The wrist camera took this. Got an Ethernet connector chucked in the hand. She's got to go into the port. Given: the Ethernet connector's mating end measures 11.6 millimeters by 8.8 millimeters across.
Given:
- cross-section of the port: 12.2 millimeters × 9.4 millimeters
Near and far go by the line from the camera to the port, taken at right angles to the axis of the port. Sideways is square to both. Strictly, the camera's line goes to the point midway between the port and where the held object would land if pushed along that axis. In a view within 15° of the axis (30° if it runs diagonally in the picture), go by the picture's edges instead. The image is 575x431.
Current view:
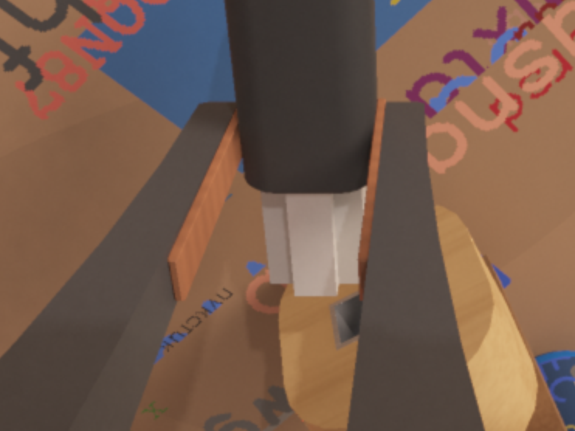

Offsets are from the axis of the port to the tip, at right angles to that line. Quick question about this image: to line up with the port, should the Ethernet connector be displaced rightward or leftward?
It should be displaced rightward.
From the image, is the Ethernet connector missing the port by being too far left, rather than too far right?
Yes
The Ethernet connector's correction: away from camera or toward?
Away from the camera.
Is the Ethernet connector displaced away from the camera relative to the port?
No
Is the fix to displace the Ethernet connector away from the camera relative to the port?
Yes
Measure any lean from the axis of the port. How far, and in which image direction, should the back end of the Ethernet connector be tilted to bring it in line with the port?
23° to the left
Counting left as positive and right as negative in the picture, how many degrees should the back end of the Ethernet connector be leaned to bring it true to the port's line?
23°
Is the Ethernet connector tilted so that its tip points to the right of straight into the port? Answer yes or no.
no
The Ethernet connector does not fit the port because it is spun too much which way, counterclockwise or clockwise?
clockwise
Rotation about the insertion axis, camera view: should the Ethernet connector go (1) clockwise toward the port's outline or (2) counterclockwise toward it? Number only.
2
